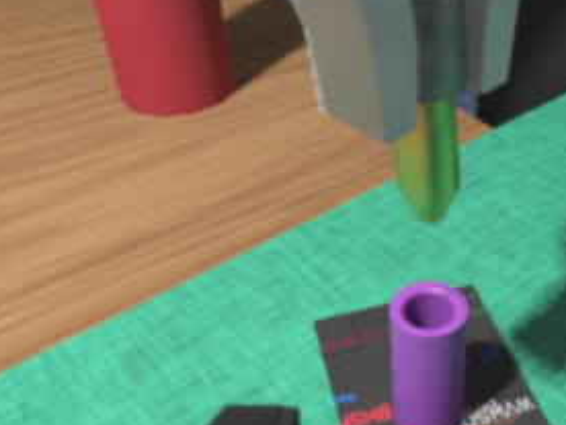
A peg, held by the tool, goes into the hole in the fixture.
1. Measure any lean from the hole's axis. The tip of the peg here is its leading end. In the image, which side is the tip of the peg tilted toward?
Right
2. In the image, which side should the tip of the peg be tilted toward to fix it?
Left
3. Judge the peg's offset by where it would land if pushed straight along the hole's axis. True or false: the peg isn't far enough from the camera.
True
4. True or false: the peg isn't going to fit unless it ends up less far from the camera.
False
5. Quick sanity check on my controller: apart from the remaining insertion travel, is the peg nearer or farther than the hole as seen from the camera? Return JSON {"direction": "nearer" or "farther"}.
{"direction": "nearer"}
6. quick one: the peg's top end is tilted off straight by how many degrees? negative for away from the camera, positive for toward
-4°
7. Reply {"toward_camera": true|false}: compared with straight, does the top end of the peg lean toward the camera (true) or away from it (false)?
{"toward_camera": false}
